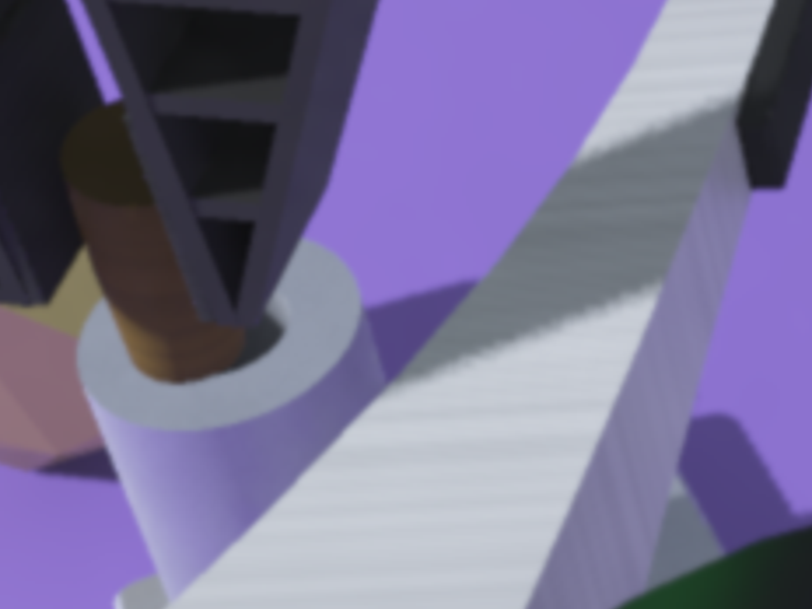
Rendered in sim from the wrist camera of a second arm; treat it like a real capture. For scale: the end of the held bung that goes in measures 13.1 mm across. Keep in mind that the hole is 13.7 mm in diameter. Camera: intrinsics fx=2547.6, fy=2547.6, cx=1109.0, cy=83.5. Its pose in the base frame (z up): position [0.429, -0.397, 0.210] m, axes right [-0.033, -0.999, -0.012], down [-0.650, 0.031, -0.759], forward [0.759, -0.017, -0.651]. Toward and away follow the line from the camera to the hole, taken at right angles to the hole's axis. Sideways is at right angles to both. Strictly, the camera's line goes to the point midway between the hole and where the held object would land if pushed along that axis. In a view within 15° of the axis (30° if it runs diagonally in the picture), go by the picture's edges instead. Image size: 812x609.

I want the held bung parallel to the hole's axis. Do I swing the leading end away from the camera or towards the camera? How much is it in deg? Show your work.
If it were straight, the held bung would be seen about 47° from end-on
It's seen about 41° from end-on
Its back end leans 47 - 41 = 6° towards the camera, so its leading end points away from the camera
Final answer: 6° towards
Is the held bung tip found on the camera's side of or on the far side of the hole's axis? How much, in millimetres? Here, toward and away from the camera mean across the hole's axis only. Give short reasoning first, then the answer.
Leading end at (187, 340), hole at (220, 327)
Gap along the axis ≈ 9.7 mm
Pushed straight in, it lands at (212, 410)
Its miss has a component of 76.0 px towards the camera
Scale that way ≈ 6.96 px/mm
Offset = 76.0 / 6.96 = 10.9 mm
Final answer: 10.9 mm to the camera's side
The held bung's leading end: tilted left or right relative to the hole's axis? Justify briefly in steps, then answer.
Leading end at (187, 340)
10 mm back along its center line: (171, 271)
If it were straight, that would be at (160, 265)
The difference has a component of 9.1 px right
At about 11.63 px/mm, that's 9.1 / 11.63 = 0.8 mm
Its back end leans asin(0.8 / 10) = 5° that way, so its leading end points left
Final answer: Left
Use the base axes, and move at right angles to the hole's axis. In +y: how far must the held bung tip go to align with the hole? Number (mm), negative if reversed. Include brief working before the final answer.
Move right ≈ 3.3 mm, along [0.43, -0.90, 0.00]
Move away from the camera ≈ 10.9 mm, along [0.90, 0.43, 0.00]
y: 3.3 × -0.9 + 10.9 × 0.43 = 1.7 mm
Final answer: 1.7
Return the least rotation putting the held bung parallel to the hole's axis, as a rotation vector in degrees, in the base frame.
[-7, 4, 0]
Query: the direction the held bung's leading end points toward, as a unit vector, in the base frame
[0.07, 0.12, -0.99]
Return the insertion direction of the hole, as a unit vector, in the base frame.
[0.00, 0.00, -1.00]
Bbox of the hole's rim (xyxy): [150, 279, 289, 376]
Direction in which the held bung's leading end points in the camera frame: [-0.11, 0.71, 0.70]
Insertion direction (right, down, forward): [0.01, 0.76, 0.65]
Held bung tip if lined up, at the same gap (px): (196, 257)
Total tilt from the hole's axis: 8°
